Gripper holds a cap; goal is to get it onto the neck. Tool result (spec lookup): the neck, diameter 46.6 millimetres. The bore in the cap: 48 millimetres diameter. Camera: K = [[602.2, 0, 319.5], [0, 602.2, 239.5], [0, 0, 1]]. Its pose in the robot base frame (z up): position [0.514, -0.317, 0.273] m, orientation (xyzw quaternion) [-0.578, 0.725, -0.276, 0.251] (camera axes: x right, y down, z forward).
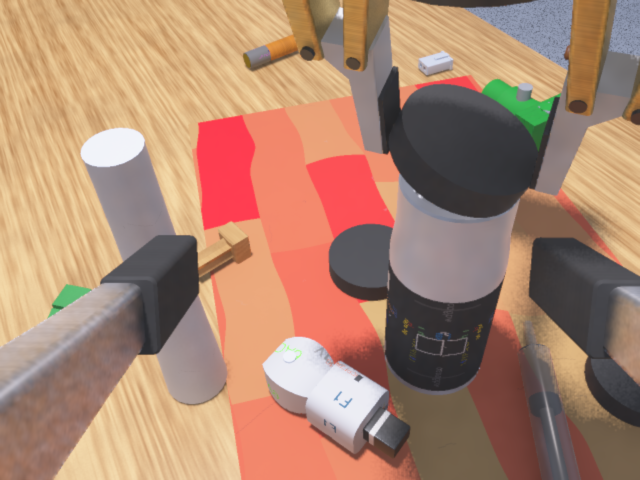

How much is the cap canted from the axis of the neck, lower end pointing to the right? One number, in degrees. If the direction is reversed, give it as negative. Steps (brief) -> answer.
Lower end at [455, 160]
10 mm back along its center line: [469, 140]
If it were straight, that would be at [458, 137]
The difference has a component of 10.5 px to the right
At about 3.02 px/mm, that's 10.5 / 3.02 = 3.5 mm
Its tail end leans asin(3.5 / 10) = 20° that way, so its lower end points to the left
Answer: -20
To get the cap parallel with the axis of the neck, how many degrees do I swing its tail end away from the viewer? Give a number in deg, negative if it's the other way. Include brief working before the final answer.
Lower end at [455, 160]
10 mm back along its center line: [469, 140]
If it were straight, that would be at [458, 137]
The difference has a component of 0.9 px toward the viewer
At about 1.78 px/mm, that's 0.9 / 1.78 = 0.5 mm
Its tail end leans asin(0.5 / 10) = 3° that way, so its lower end points away from the viewer
Answer: +3
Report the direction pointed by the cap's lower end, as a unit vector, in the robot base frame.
[0.20, 0.29, -0.94]
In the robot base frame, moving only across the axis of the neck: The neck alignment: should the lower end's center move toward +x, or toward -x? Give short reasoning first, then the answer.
Move to the right ≈ 2.5 mm, along [-0.44, -0.90, 0.00]
Move away from the viewer ≈ 11.3 mm, along [0.90, -0.44, 0.00]
x: 2.5 × -0.44 + 11.3 × 0.9 = 9.1 mm
Answer: +x
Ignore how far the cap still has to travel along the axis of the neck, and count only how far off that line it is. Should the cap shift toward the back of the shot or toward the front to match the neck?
Toward the back
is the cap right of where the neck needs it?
no
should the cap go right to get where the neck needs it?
yes
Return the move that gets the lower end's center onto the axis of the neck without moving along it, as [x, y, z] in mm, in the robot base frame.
[9.0, -7.2, 0.0]
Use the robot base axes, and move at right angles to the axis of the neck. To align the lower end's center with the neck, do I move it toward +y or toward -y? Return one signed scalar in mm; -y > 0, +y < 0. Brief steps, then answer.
Move to the right ≈ 2.5 mm, along [-0.44, -0.90, 0.00]
Move away from the viewer ≈ 11.3 mm, along [0.90, -0.44, 0.00]
y: 2.5 × -0.9 + 11.3 × -0.44 = -7.2 mm
Answer: +7.2
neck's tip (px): [459, 179]
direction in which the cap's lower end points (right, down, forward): [-0.28, 0.56, 0.78]
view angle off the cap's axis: 51°
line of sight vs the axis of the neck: 50°
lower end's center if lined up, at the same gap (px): [465, 141]
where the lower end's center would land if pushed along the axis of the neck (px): [450, 197]
